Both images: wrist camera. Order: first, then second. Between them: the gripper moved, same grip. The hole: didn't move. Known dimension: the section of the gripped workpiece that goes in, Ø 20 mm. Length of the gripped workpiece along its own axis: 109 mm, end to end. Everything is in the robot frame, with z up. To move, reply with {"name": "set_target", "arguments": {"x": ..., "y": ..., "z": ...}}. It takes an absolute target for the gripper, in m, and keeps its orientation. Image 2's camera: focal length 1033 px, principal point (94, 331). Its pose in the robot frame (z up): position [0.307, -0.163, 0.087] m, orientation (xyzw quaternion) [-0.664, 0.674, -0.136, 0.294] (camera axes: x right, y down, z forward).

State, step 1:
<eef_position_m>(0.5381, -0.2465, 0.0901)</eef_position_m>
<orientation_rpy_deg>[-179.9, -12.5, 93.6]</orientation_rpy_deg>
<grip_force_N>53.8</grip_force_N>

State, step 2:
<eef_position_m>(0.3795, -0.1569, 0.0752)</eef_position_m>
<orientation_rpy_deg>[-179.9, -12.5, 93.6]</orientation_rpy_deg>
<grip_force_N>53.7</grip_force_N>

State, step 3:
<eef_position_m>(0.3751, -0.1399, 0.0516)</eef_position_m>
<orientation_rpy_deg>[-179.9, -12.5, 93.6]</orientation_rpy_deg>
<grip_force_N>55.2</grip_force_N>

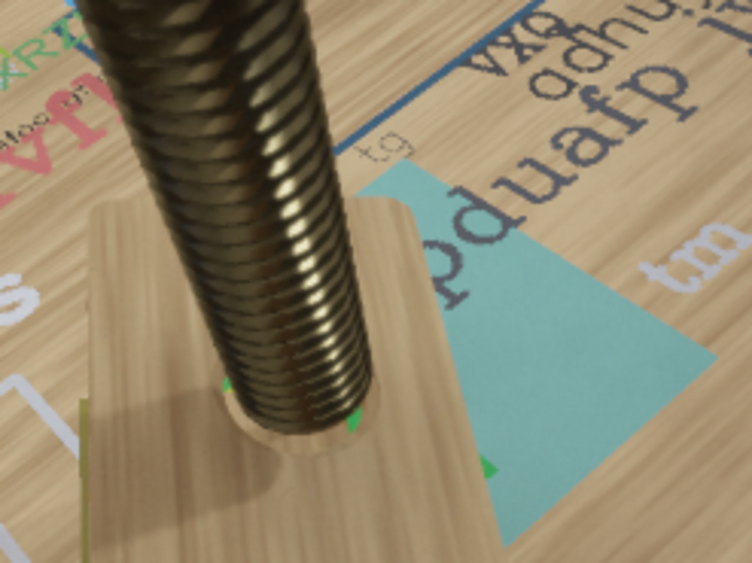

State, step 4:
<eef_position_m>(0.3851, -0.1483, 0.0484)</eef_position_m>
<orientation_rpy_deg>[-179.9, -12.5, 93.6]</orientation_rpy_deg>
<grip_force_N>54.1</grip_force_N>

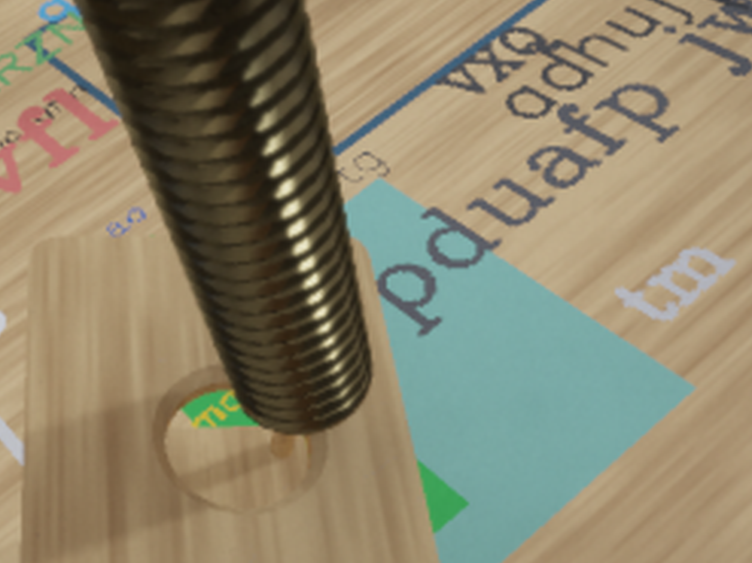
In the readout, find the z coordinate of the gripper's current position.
0.0484

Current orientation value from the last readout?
[-179.9, -12.5, 93.6]
